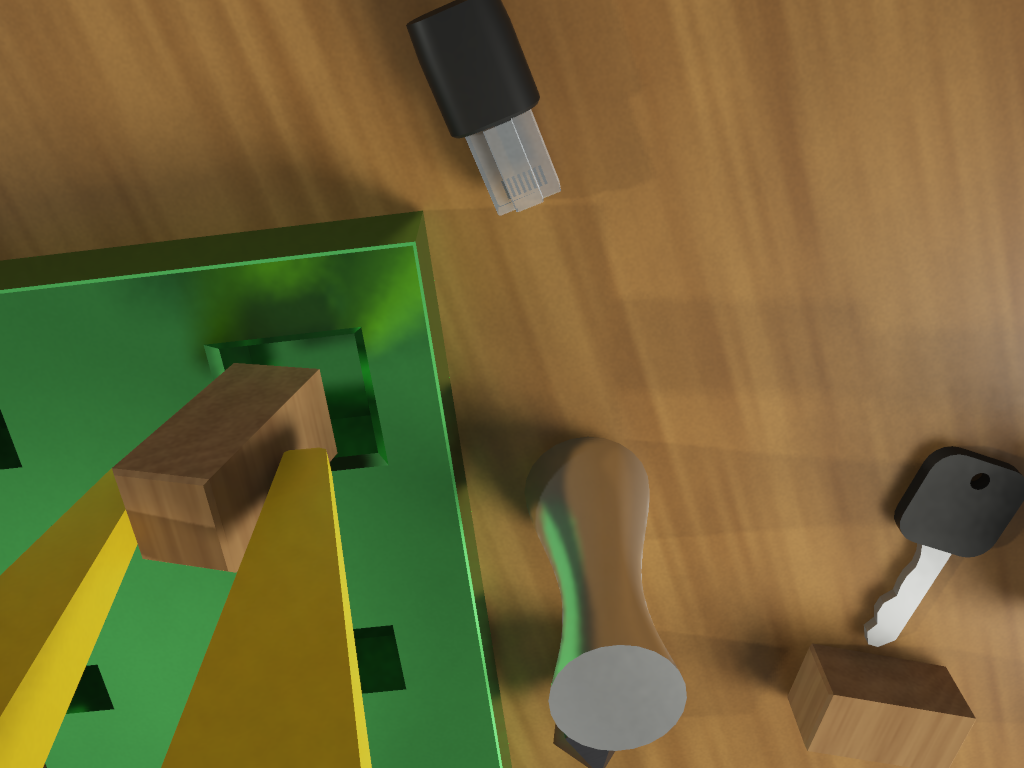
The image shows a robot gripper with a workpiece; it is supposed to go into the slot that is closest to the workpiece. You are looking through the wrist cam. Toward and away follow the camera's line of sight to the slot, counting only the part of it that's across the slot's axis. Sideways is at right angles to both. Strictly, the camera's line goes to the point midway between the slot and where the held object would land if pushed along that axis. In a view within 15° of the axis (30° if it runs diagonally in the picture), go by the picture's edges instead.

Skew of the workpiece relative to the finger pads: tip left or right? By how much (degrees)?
right, 19°
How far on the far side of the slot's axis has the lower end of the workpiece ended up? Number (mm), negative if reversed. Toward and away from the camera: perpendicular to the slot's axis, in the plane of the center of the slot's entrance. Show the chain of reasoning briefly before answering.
Tip at (288,406), slot at (298,406)
Gap along the axis ≈ 6.3 mm
Pushed straight in, it lands at (295,389)
Its miss has a component of 14.4 px toward the camera
Scale that way ≈ 5.0 px/mm
Offset = 14.4 / 5.0 = 2.9 mm
Answer: -2.9
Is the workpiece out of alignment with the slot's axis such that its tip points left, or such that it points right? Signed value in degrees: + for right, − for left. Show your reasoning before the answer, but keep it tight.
Tip at (288,406)
30 mm back along its center line: (186,508)
If it were straight, that would be at (248,501)
The difference has a component of 55.6 px left
At about 7.11 px/mm, that's 55.6 / 7.11 = 7.8 mm
Its back end leans asin(7.8 / 30) = 15° that way, so its tip points right
Answer: 15
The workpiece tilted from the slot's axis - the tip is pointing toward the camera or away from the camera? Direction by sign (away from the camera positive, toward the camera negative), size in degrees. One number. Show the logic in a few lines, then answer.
Tip at (288,406)
30 mm back along its center line: (186,508)
If it were straight, that would be at (248,501)
The difference has a component of 35.3 px away from the camera
At about 5.76 px/mm, that's 35.3 / 5.76 = 6.1 mm
Its back end leans asin(6.1 / 30) = 12° that way, so its tip points toward the camera
Answer: -12
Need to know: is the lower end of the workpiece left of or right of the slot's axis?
left
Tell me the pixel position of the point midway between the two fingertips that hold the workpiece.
(223,465)
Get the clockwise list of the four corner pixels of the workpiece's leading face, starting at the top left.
(240,364), (318,370), (334,447), (259,439)
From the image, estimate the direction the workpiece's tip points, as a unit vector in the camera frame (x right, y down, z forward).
[0.31, -0.48, 0.82]
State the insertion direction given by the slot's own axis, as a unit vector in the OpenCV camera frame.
[-0.01, -0.43, 0.90]
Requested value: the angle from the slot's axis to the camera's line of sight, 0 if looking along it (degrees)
29°
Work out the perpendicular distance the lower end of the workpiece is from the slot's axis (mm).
3.4 mm
